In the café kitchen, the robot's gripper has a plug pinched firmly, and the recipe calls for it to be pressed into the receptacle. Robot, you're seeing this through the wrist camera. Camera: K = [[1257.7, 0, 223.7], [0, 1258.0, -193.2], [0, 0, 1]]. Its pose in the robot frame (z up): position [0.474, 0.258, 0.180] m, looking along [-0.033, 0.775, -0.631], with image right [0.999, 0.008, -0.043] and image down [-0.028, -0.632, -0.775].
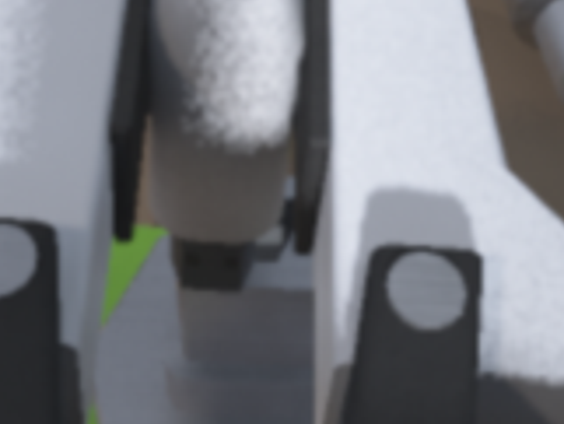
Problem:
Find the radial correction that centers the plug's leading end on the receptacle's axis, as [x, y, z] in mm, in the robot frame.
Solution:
[3.5, 5.3, -0.4]
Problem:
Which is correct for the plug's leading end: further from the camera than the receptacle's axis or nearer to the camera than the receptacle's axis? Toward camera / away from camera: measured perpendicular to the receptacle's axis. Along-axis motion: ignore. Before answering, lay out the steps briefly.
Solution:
Tip at (212, 256), receptacle at (249, 228)
Gap along the axis ≈ 2.9 mm
Pushed straight in, it lands at (213, 275)
Its miss has a component of 44.5 px nearer to the camera
Scale that way ≈ 8.69 px/mm
Offset = 44.5 / 8.69 = 5.1 mm
Answer: nearer
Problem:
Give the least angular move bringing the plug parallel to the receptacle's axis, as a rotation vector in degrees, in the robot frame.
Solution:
[-7, -4, 0]
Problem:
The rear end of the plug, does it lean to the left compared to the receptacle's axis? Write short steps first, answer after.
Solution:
Tip at (212, 256)
30 mm back along its center line: (224, 63)
If it were straight, that would be at (196, 30)
The difference has a component of 26.2 px to the right
At about 12.32 px/mm, that's 26.2 / 12.32 = 2.1 mm
Its rear end leans asin(2.1 / 30) = 4° that way, so its tip points to the left
Answer: no
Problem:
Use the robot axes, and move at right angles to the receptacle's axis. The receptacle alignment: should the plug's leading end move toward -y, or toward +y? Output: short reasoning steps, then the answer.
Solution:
Move to the right ≈ 3.8 mm, along [1.00, 0.05, -0.01]
Move further from the camera ≈ 5.1 mm, along [-0.05, 1.00, -0.08]
y: 3.8 × 0.05 + 5.1 × 1.0 = 5.3 mm
Answer: +y
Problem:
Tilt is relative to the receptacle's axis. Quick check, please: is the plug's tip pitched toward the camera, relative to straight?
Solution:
No
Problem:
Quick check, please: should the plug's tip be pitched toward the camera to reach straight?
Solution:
Yes
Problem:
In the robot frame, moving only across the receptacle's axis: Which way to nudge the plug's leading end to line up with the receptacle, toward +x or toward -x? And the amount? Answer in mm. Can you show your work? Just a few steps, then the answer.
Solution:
Move to the right ≈ 3.8 mm, along [1.00, 0.05, -0.01]
Move further from the camera ≈ 5.1 mm, along [-0.05, 1.00, -0.08]
x: 3.8 × 1.0 + 5.1 × -0.05 = 3.5 mm
Answer: +x, 3.5 mm
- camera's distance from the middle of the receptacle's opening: 13.3 cm
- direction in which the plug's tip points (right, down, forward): [-0.04, 0.75, 0.66]
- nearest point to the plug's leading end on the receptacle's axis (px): (249, 209)
